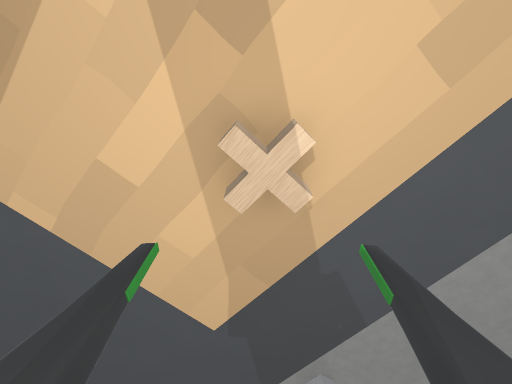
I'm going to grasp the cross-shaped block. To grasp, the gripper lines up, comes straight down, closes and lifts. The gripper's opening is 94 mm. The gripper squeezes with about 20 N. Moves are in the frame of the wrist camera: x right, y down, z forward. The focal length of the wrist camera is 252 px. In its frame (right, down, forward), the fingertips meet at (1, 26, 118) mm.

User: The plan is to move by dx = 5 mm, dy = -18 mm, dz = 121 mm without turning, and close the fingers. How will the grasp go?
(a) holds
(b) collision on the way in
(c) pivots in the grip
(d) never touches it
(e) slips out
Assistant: e

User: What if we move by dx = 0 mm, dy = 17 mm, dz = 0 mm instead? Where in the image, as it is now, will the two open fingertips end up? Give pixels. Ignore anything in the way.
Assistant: (158, 283) and (359, 285)

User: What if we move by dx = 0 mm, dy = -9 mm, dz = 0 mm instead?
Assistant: (158, 226) and (359, 228)

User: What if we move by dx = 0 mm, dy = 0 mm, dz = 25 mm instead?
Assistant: (175, 236) and (341, 238)

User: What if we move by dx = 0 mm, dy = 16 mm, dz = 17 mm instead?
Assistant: (170, 270) and (346, 271)

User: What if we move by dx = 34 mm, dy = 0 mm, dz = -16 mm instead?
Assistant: (226, 255) and (459, 257)

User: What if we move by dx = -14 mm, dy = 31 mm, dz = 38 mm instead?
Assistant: (160, 283) and (311, 285)

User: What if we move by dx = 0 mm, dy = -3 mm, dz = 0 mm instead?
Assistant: (158, 240) and (359, 241)

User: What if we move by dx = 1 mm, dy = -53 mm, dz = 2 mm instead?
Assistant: (162, 135) and (359, 136)
